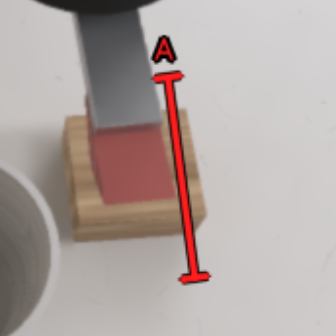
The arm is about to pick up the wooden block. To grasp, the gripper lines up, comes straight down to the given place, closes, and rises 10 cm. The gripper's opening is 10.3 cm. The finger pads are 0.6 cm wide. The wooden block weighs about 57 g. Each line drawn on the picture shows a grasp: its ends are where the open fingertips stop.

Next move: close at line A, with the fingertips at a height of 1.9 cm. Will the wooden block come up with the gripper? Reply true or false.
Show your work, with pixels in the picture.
Open fingertips: [167, 77] and [194, 277]
Way in: clear.
The fingers overlap it by 1.1 cm from their tips.
Width at the pads: 5.4 cm
Once gripped, the pads press on it head-on.
Weight: about 57 g
Center of mass: [129, 175], 2.4 cm horizontally from the middle of where it's gripped
The pads can hold that.
Answer: true
